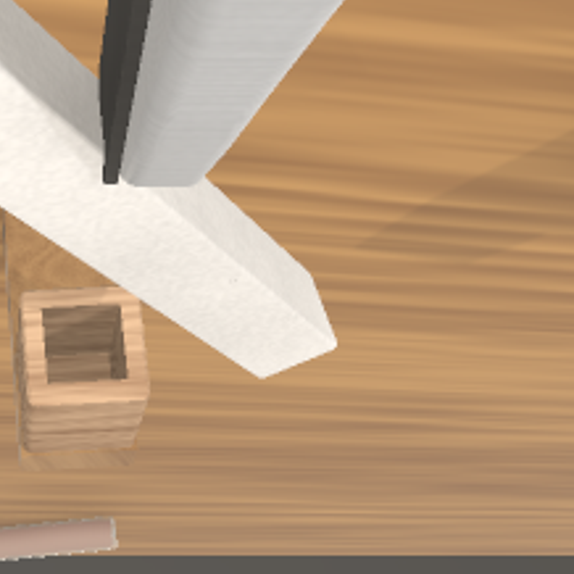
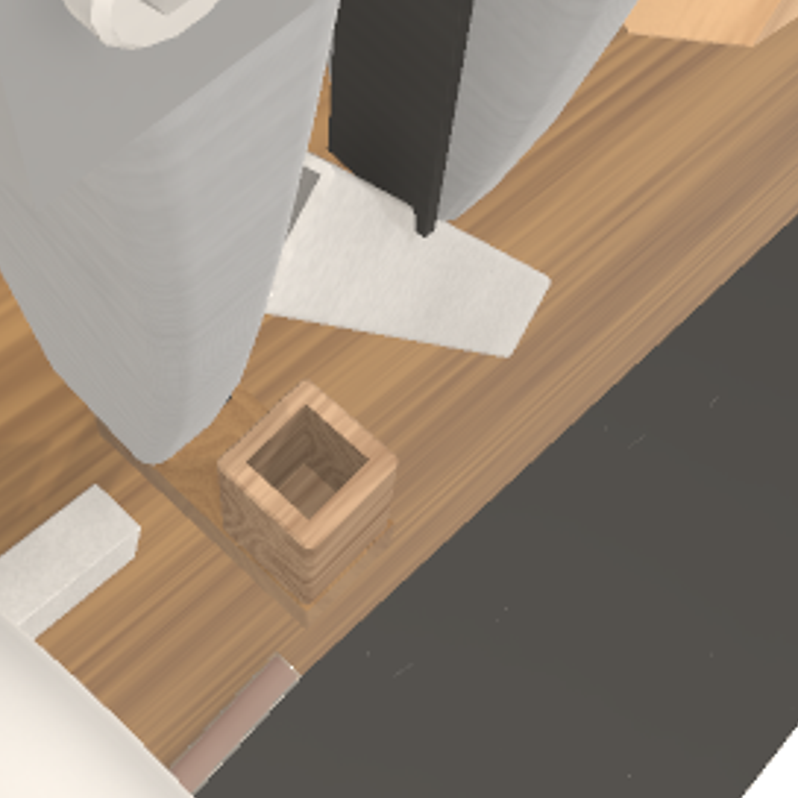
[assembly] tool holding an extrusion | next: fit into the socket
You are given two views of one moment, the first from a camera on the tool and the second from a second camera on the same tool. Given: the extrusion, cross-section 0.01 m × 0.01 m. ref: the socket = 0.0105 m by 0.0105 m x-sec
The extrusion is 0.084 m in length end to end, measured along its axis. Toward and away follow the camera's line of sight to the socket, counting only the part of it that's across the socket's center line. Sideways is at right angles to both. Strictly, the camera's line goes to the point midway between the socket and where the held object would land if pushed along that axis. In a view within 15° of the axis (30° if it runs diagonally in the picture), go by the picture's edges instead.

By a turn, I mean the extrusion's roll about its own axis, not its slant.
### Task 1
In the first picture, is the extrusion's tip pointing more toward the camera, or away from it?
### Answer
Away
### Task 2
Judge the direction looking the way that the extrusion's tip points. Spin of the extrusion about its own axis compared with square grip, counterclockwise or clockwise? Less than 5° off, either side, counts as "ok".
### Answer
Counterclockwise
